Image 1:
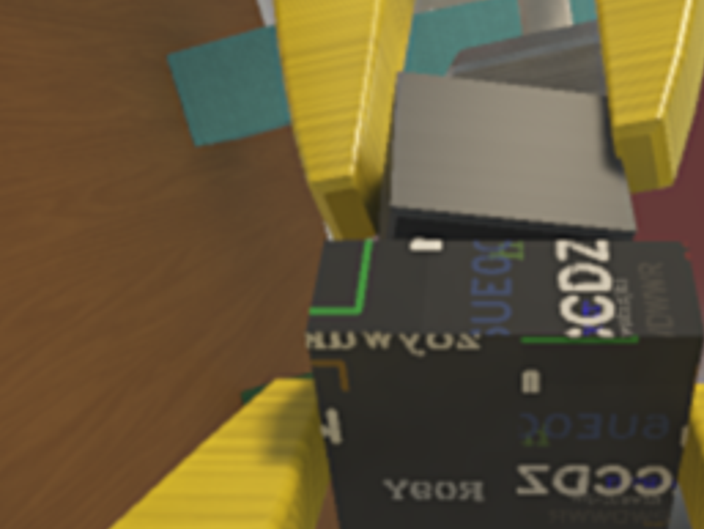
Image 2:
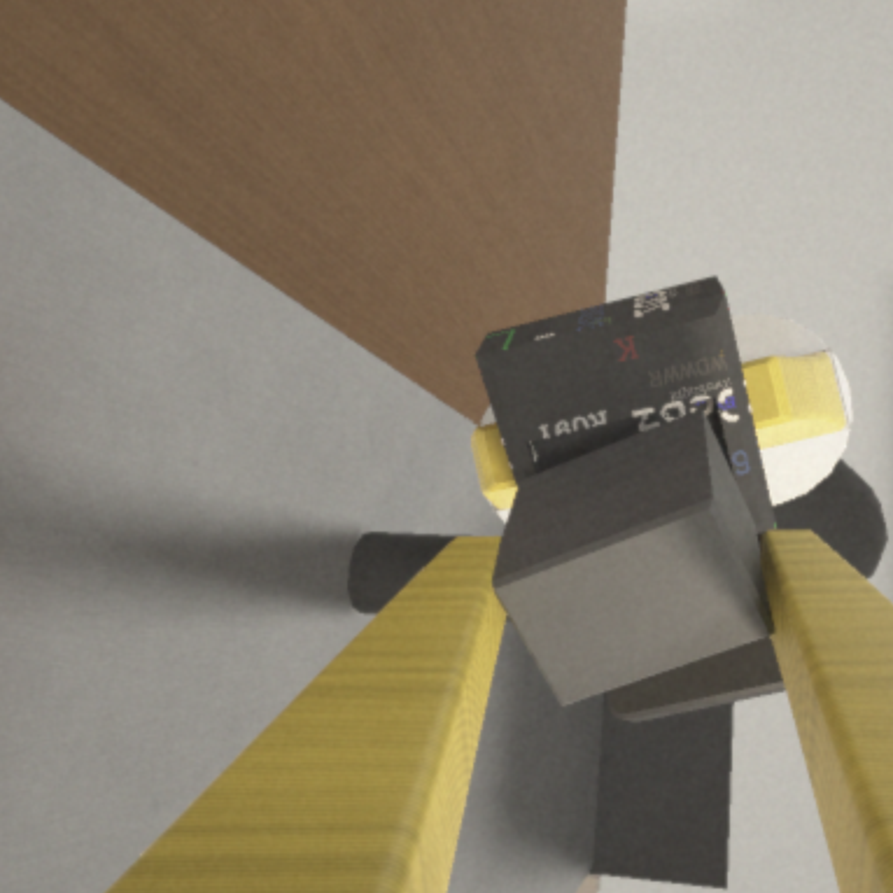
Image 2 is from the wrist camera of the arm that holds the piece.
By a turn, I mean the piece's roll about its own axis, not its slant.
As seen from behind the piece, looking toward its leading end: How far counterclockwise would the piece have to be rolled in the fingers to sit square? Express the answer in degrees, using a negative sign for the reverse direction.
-23

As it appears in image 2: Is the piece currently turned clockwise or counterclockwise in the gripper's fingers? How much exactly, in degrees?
23° counterclockwise

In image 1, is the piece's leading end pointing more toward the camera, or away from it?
toward

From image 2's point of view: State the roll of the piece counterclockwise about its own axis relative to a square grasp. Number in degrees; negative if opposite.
23

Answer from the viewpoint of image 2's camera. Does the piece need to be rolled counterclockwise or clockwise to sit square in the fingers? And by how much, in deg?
23° clockwise
